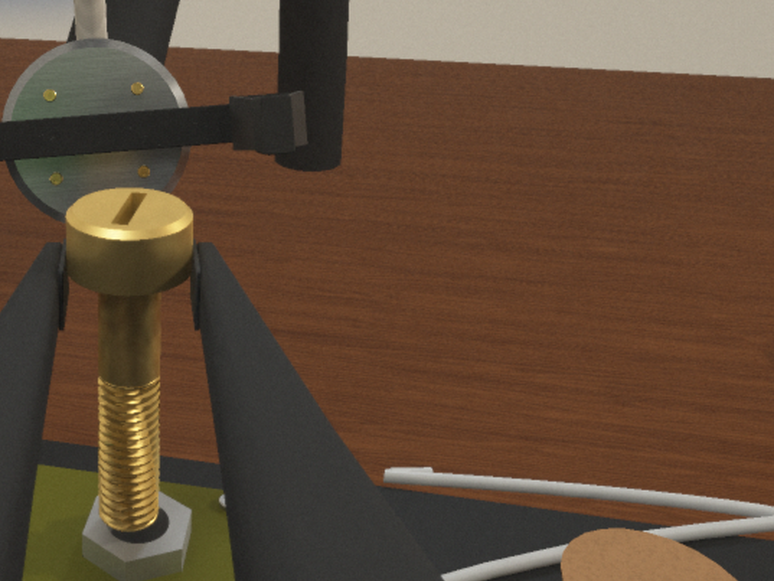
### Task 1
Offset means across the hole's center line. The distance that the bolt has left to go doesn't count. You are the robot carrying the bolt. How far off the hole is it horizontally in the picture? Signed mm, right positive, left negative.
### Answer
-2 mm

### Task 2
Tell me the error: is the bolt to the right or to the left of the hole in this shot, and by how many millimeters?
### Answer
To the left, 2 millimeters
